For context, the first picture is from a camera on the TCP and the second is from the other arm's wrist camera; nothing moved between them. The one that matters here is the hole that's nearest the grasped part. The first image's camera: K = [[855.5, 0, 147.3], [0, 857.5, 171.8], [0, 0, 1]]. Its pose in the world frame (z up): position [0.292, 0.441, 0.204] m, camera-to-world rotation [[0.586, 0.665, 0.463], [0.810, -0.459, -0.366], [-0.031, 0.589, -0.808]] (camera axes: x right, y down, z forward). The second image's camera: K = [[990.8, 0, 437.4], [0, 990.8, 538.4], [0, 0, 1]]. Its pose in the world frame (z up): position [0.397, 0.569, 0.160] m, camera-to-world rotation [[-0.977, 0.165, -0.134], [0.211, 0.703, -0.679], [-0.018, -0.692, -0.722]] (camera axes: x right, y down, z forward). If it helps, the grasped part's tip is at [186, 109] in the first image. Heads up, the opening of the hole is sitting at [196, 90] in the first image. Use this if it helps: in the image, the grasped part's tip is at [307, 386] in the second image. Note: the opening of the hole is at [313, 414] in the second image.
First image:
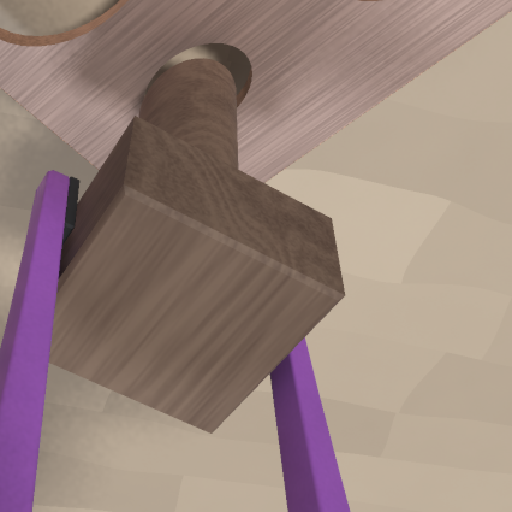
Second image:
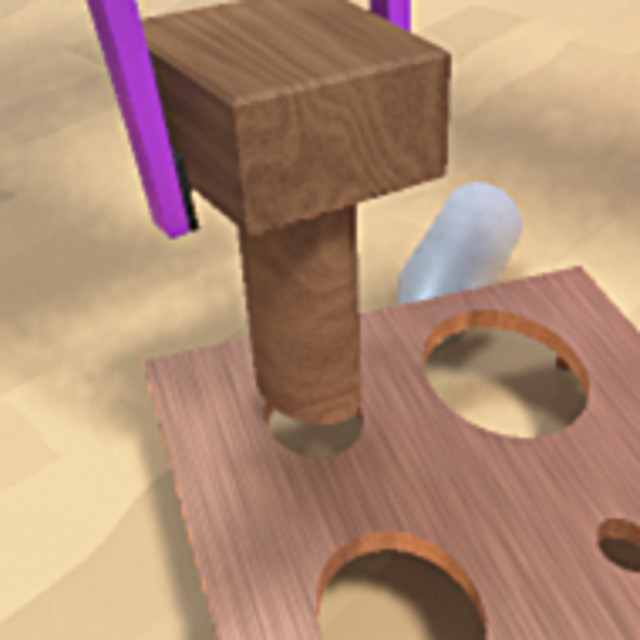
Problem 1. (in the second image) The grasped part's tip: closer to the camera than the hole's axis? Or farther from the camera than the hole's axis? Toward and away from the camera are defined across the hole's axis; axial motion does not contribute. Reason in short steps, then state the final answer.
The second image: tip at [307, 386], hole at [313, 414]
The first image: tip at [186, 109], hole at [196, 90]
Let g be the gap along the axis, d the offset away from the second image's camera, and s the offset to the right in the second image
s ≈ -0.4 mm
In the second image it looks 6.8 mm out along the axis: 0.78 g + 0.62 d = 6.8
In the first image it looks -2.8 mm across the axis (right is positive): -0.86 d - 0.5 s = -2.8
Solving: g = 5.9 mm, d = 3.5 mm
Answer: Farther
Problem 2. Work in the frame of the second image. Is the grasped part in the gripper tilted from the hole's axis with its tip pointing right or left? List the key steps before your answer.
Tip at [307, 386]
50 mm back along its center line: [293, 187]
If it were straight, that would be at [280, 190]
The difference has a component of 12.9 px right
At about 4.91 px/mm, that's 12.9 / 4.91 = 2.6 mm
Its rear end leans asin(2.6 / 50) = 3° that way, so its tip points left
Answer: Left
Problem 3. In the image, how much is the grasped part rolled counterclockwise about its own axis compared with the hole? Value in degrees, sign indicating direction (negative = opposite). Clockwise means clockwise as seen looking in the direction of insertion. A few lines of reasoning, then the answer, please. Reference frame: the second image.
Across its tip, its midline runs from [267, 402] to [347, 371]
Matched to the hole, that would run from [262, 395] to [352, 378]
So it's rolled about 17° counterclockwise
Answer: 17
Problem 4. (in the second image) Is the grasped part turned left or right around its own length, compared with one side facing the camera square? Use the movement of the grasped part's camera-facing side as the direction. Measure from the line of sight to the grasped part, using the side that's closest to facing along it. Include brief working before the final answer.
Across its tip, its midline runs from [267, 402] to [347, 371]
Square to the camera, that would run from [260, 389] to [354, 384]
So it's rolled about 29° right
Answer: Right
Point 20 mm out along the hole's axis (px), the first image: [198, 132]
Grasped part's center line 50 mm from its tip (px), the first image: [178, 227]
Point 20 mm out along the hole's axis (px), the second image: [304, 345]
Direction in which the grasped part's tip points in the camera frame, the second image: [-0.03, 0.71, 0.71]
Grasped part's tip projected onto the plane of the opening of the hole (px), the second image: [310, 405]
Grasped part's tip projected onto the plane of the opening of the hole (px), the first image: [186, 98]
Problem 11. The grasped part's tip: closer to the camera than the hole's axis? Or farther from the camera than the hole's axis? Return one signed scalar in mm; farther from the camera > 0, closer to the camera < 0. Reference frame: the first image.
2.2
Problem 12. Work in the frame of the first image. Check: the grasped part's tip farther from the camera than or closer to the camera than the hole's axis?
Farther
